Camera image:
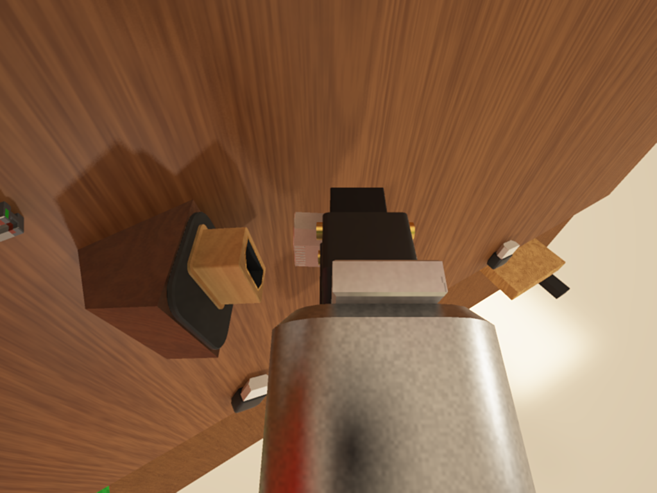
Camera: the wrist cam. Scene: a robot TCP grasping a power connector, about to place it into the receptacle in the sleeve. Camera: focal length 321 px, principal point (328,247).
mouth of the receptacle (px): (254,266)
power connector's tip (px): (295,242)
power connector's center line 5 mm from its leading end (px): (308,243)
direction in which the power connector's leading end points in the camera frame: [-1.00, -0.04, -0.04]
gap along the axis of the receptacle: 19.9 mm
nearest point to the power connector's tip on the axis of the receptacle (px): (301,264)
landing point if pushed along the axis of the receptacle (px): (242,245)
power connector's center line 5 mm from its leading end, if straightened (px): (308,242)
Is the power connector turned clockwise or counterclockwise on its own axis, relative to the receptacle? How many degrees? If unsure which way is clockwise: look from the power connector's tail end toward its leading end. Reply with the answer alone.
counterclockwise, 7.4°
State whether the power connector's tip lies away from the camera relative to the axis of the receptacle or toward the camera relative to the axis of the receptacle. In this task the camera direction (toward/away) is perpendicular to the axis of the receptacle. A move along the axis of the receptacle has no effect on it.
toward
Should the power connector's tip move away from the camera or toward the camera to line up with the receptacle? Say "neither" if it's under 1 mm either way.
away
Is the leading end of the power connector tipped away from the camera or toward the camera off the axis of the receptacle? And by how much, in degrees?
toward, 6.4°
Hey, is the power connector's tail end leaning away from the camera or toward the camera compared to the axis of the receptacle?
away
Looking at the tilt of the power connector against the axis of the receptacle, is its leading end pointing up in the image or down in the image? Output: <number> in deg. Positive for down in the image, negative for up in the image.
-4.8
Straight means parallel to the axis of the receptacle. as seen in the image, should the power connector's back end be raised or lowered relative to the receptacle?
it should be raised.
